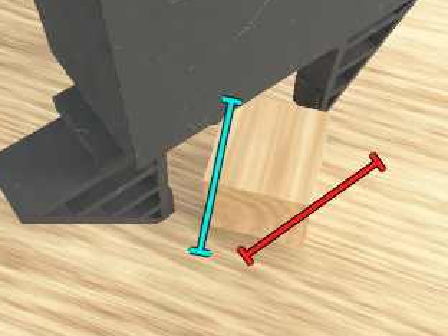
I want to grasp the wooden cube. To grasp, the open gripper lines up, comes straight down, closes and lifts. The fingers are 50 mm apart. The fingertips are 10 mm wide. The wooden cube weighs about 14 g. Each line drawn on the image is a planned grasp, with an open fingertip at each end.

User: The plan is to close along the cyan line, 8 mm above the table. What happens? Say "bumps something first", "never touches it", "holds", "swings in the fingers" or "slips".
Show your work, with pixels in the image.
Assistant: Open fingertips: [199, 251] and [231, 100]
Way in: clear.
The fingers overlap it by 21 mm from their tips.
Width at the pads: 28 mm
Once gripped, the pads press on it head-on.
Weight: about 14 g
Center of mass: [267, 170], 14 mm horizontally from the middle of where it's gripped
The pads can hold that.
Answer: holds
